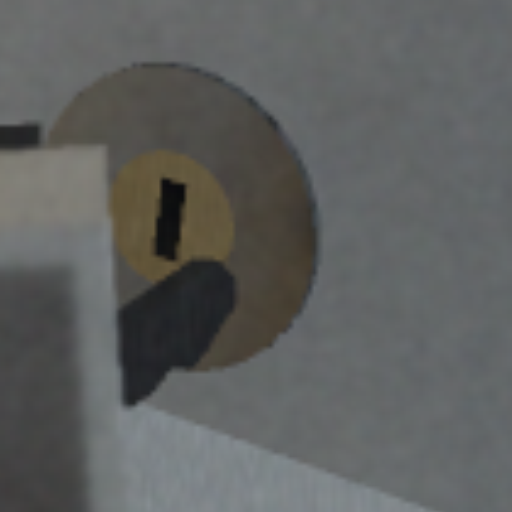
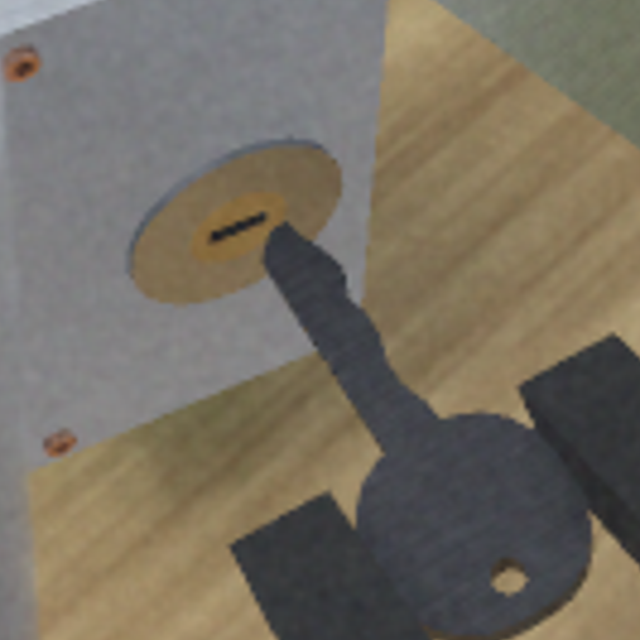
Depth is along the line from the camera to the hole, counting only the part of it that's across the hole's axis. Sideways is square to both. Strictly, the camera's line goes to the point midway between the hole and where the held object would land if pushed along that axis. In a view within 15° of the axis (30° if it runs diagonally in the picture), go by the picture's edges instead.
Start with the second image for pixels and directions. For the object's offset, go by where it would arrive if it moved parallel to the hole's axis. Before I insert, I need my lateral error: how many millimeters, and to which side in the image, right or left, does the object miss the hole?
4 mm, right
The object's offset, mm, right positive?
4 mm
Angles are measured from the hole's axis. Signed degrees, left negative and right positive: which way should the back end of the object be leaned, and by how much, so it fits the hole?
-2°
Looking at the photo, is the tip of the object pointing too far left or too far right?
It's pointing too far left.
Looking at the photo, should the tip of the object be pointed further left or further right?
It should be pointed further right.
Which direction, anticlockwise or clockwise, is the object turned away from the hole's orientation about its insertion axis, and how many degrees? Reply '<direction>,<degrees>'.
anticlockwise,11
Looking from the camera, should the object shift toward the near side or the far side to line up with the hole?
Far side
